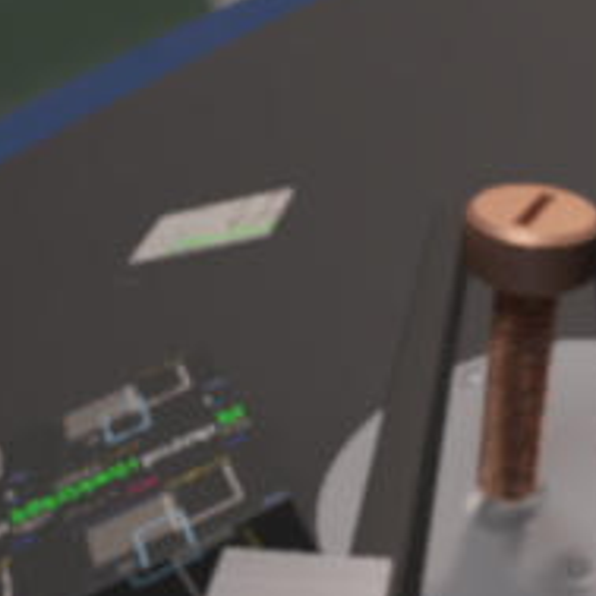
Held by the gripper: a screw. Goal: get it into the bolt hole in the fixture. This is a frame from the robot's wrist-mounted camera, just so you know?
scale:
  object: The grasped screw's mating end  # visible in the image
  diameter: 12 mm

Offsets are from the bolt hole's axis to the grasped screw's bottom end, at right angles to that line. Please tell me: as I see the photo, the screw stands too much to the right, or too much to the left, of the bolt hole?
Too much to the right
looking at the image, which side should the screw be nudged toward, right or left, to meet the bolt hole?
left
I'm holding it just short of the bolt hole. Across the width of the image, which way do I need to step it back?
To the left.
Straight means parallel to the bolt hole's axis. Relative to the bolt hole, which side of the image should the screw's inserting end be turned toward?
Right
